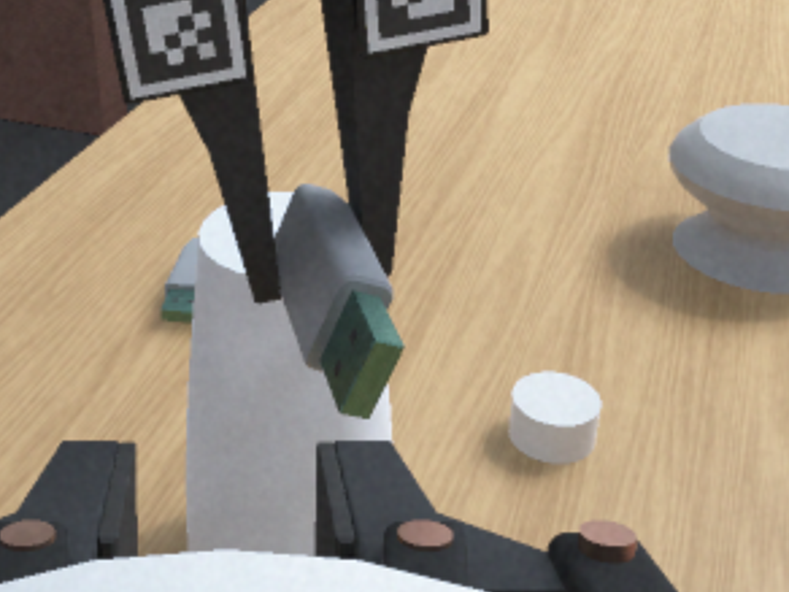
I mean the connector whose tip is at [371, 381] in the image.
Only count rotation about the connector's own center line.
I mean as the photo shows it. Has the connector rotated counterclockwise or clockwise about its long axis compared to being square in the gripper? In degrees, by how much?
clockwise, 28 deg

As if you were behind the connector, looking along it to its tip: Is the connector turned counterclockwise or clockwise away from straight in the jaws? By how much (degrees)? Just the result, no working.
counterclockwise, 28 deg
